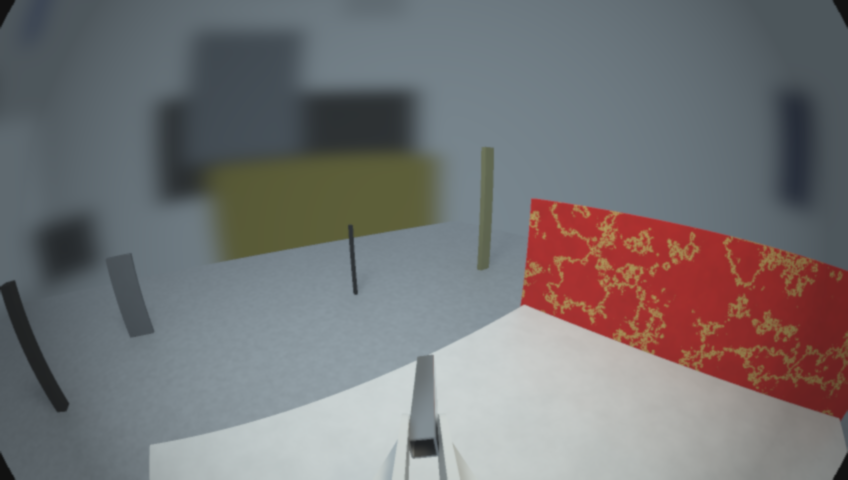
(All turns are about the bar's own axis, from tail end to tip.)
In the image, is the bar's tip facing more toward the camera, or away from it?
Away
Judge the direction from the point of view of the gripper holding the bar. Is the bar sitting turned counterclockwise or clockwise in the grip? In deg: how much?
Counterclockwise, 9°
